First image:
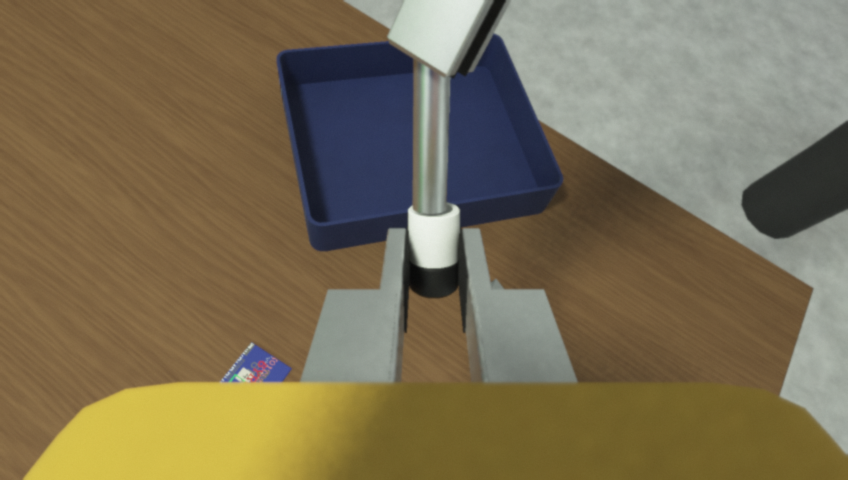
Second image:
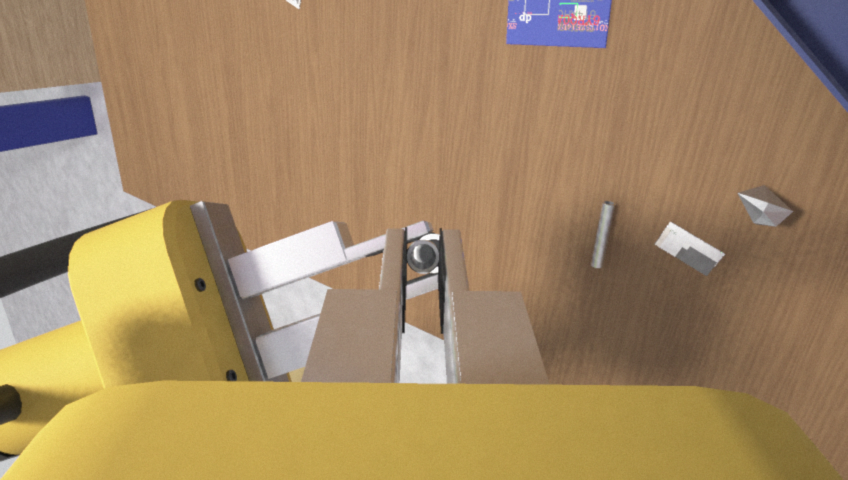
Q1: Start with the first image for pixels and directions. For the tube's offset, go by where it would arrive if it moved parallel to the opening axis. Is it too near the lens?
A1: Yes
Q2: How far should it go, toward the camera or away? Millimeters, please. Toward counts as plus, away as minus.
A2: -3.4 mm
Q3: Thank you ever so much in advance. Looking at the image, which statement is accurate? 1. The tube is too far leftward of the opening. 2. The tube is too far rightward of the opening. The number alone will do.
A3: 1
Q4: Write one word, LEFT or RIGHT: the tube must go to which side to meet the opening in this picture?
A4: RIGHT
